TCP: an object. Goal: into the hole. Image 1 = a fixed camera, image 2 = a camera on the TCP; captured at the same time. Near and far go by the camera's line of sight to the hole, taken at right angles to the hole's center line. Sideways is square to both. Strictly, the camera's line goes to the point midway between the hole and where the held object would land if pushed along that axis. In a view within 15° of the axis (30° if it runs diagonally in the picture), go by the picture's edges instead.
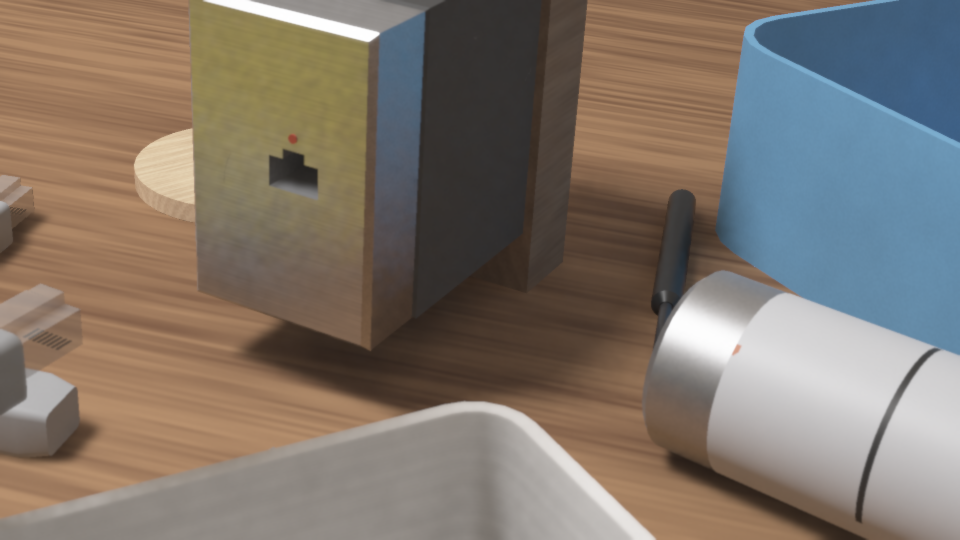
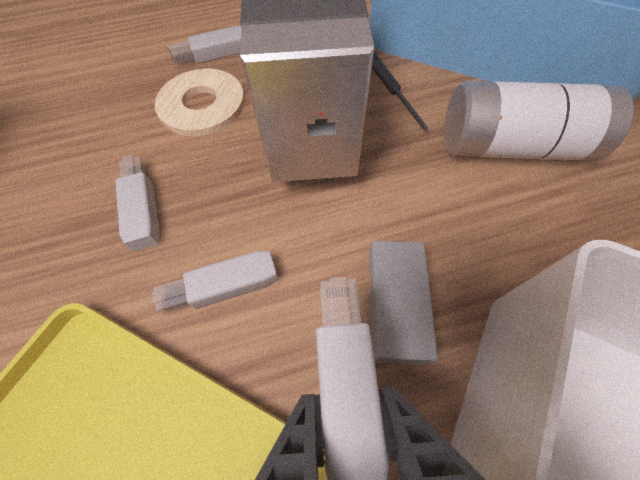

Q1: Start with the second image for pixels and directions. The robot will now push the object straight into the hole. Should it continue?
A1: Yes. It's lined up and straight, so guide it straight in.
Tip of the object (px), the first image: (55, 316)
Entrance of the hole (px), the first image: (293, 177)
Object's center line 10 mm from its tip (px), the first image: (12, 341)
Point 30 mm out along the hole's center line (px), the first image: (200, 231)
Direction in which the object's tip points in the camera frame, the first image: [0.48, -0.38, 0.79]
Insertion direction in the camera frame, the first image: [0.48, -0.38, 0.79]
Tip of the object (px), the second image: (337, 282)
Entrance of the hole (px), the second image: (321, 129)
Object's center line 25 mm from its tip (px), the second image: (345, 362)
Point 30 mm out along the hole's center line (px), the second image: (327, 187)
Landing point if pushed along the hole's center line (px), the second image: (321, 129)
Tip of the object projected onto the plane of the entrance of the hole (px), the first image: (293, 177)
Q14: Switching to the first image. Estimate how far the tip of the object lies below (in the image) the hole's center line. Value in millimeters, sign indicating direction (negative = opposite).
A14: 0.1
